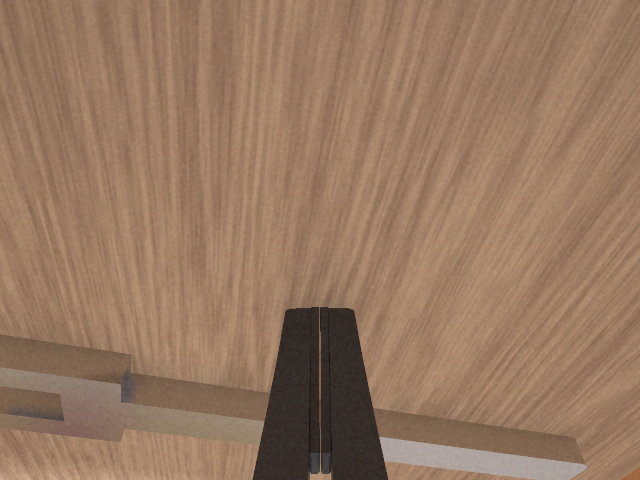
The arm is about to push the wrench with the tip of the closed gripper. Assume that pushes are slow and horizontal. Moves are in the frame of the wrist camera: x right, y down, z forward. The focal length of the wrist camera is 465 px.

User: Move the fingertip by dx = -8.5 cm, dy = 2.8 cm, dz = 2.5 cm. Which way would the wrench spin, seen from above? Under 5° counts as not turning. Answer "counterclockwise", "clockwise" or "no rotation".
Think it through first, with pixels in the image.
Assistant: The push goes from (319, 317) to (60, 390).
In the image, it goes mostly left.
The center of mass is at (289, 422).
The push's line passes above the center of mass.
Pushing left, above the center of mass, turns it counterclockwise.
Answer: counterclockwise

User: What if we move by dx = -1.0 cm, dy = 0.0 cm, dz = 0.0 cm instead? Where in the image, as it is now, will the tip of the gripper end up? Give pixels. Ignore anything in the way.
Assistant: (283, 317)
